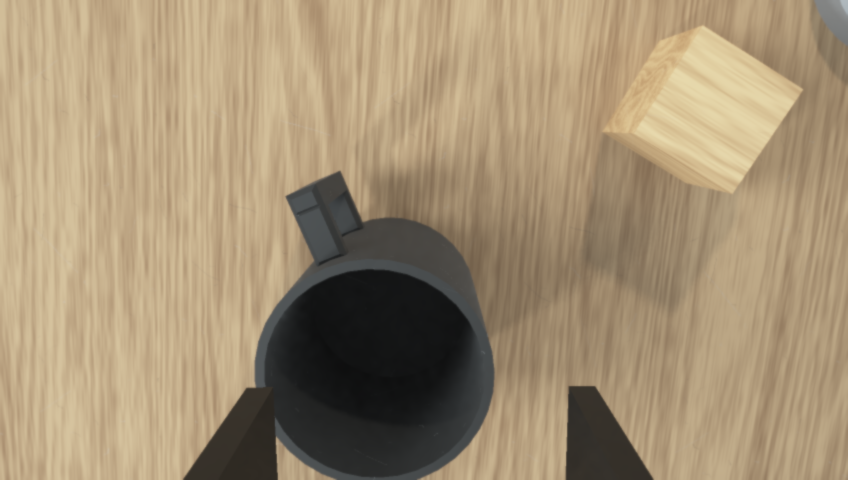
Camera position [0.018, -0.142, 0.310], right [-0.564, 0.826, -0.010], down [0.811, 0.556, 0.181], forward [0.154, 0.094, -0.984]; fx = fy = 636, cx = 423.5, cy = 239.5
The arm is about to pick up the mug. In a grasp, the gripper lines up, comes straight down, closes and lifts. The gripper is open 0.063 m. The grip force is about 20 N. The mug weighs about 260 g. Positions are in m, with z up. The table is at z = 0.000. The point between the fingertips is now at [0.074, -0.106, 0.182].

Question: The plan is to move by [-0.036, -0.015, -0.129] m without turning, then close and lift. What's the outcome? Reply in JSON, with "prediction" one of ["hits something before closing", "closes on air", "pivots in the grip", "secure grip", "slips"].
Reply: {"prediction": "closes on air"}

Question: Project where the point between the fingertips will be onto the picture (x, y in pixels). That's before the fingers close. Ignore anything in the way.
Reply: [444, 194]

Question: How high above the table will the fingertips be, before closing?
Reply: 0.053 m

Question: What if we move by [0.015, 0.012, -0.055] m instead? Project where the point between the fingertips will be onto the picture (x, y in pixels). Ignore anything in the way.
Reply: [427, 406]

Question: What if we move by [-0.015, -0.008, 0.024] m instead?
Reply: [429, 408]

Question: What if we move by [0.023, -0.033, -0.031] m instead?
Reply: [272, 380]

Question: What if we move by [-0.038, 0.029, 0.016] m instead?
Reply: [661, 402]

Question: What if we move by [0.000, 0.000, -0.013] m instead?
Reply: [421, 408]
